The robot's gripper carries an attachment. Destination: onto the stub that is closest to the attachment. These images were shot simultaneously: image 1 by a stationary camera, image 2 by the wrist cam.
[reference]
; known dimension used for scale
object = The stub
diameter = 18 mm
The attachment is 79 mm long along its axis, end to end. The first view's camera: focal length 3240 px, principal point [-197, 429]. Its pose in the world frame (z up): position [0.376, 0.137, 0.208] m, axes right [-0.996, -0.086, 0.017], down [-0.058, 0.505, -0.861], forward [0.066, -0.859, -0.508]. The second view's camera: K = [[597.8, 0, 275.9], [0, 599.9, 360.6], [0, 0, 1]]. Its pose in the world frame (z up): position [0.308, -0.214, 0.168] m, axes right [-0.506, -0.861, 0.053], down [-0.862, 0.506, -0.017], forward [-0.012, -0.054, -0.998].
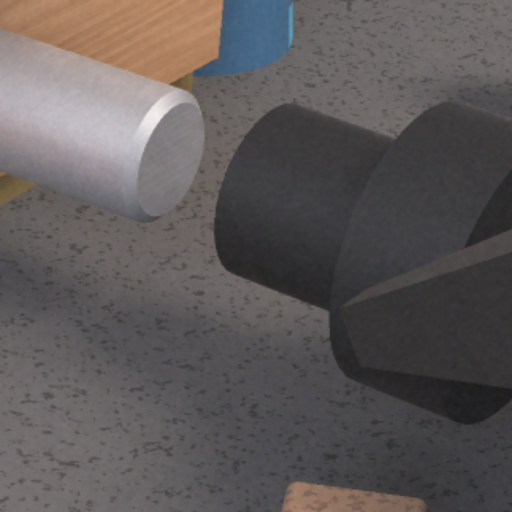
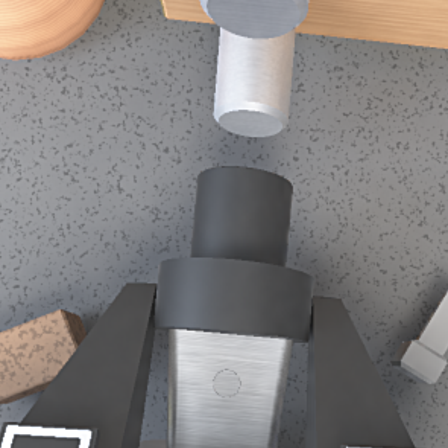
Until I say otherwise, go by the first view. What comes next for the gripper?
It's lined up and straight, so guide it straight on.
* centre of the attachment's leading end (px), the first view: [263, 188]
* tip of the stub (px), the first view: [171, 159]
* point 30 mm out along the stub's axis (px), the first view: [371, 230]
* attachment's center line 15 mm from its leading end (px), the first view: [364, 226]
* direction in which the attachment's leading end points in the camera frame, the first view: [-0.76, -0.35, 0.55]
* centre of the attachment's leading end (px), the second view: [245, 182]
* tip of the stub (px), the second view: [250, 124]
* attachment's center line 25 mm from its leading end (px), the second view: [236, 287]
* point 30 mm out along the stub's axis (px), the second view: [240, 249]
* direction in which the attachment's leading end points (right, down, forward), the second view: [0.09, -1.00, 0.01]
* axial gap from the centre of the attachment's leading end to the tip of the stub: 14 mm
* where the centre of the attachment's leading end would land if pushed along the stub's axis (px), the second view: [250, 123]
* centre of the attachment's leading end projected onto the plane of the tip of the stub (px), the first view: [171, 156]
